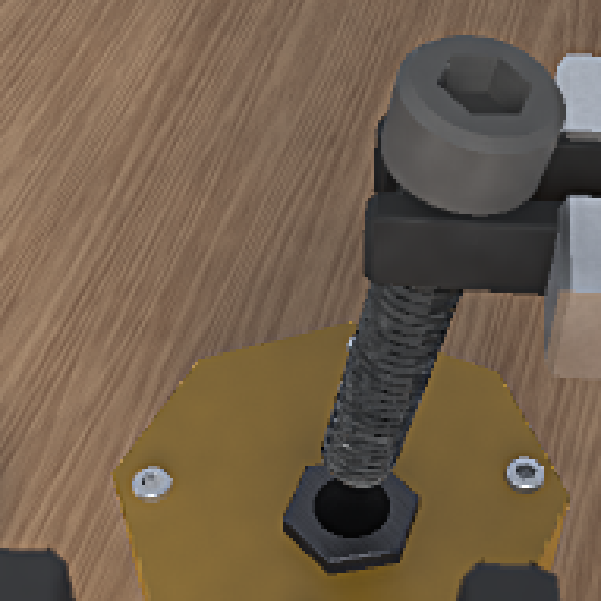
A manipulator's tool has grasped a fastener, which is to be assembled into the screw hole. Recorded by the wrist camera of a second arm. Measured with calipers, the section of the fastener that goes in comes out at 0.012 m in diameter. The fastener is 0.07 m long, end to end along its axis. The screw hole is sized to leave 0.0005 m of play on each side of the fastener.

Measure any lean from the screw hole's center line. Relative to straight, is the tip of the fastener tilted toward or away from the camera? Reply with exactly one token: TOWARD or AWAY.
AWAY
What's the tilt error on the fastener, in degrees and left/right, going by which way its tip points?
10.2° left
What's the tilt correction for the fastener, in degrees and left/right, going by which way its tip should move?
10.2° right
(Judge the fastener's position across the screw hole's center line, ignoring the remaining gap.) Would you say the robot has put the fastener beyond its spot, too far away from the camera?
No
